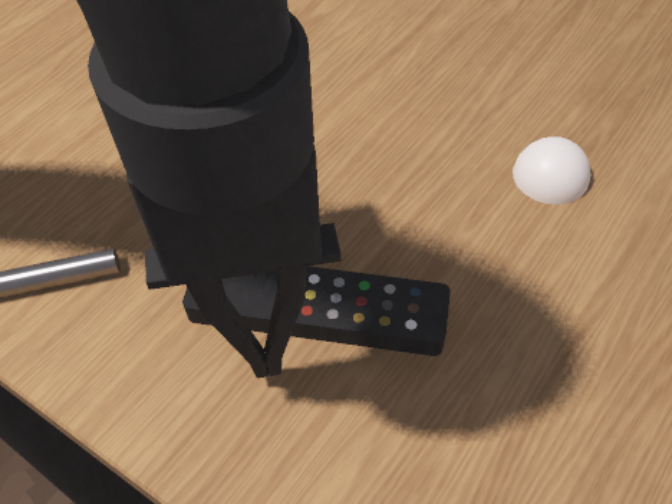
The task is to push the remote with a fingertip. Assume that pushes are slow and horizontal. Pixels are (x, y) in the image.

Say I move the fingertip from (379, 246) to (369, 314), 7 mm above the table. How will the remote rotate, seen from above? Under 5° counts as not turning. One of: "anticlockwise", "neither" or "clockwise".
clockwise
